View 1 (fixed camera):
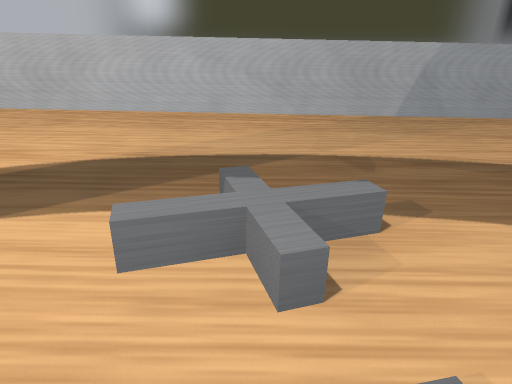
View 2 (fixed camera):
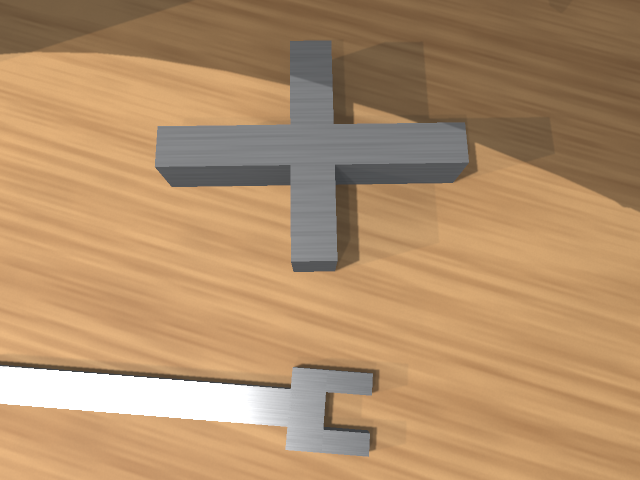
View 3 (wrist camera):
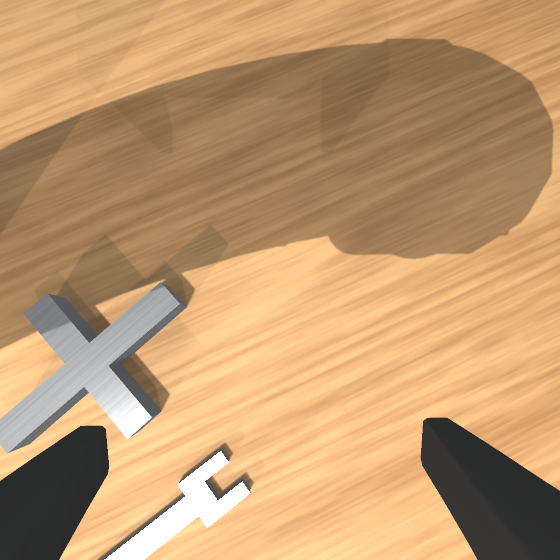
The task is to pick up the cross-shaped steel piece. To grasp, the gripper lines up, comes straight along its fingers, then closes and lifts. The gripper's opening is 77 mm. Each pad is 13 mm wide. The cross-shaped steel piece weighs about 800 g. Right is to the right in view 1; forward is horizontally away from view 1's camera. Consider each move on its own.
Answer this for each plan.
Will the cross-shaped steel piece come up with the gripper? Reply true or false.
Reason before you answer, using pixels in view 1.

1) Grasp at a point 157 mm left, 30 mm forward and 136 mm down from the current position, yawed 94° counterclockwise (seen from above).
Open fingertips: (0, 187) and (162, 135)
Their height above the table: 52 mm
Way in: clear.
Between the pads: nothing. They close 27 mm short of it.
Answer: false

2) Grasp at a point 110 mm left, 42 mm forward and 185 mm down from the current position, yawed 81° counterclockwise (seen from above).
Open fingertips: (170, 296) and (271, 221)
Their height above the table: 3 mm
Way in: a finger hits the cross-shaped steel piece at (298, 189).
Answer: false
